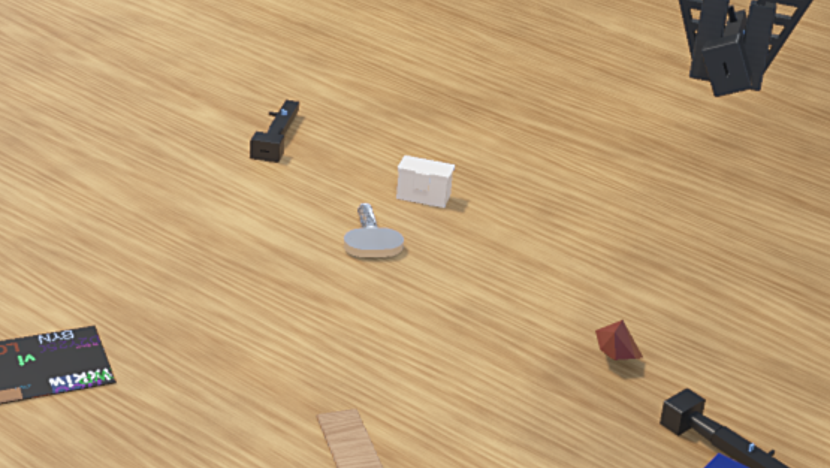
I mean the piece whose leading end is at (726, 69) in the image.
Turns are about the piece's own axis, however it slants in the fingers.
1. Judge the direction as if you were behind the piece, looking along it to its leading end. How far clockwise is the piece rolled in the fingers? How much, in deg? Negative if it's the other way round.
26
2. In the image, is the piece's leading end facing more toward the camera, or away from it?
toward
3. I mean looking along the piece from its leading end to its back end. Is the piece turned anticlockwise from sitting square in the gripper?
yes
